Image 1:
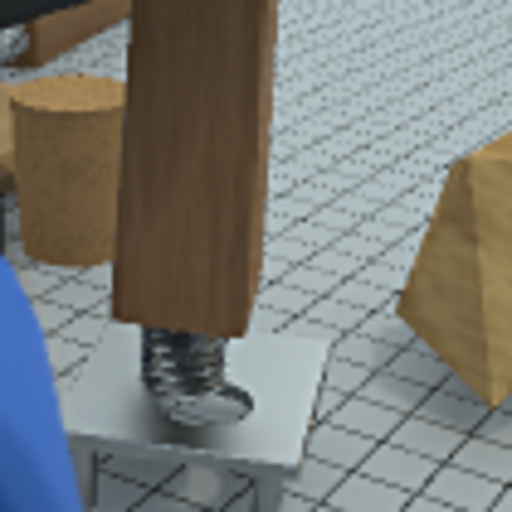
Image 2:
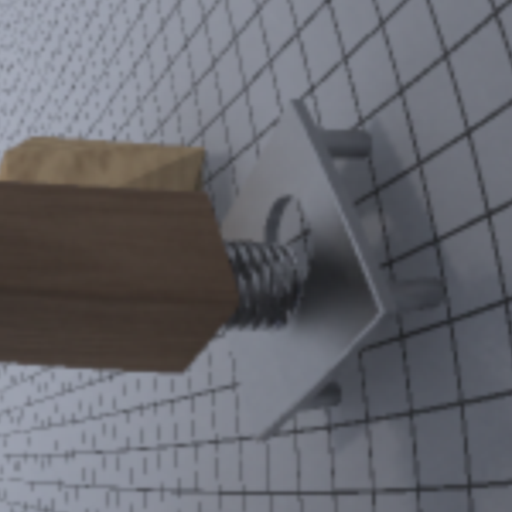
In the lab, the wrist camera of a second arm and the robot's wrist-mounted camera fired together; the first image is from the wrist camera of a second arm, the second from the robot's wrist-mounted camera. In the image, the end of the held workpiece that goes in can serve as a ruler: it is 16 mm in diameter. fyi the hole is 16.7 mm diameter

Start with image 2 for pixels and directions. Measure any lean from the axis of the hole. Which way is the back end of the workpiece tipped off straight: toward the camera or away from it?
The back end is tipped toward the camera.
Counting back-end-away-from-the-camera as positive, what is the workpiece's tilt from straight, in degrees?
-3 degrees
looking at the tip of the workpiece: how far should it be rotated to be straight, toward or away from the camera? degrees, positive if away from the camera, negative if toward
-3°
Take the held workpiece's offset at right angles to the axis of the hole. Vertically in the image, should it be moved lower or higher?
Higher
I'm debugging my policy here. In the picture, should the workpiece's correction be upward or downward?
Upward
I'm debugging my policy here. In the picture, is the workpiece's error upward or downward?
Downward
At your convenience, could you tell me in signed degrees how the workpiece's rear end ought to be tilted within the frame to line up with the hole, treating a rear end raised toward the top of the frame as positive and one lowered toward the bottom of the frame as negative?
-5°
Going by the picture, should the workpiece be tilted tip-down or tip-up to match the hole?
tip-up
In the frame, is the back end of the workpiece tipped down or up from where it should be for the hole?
up
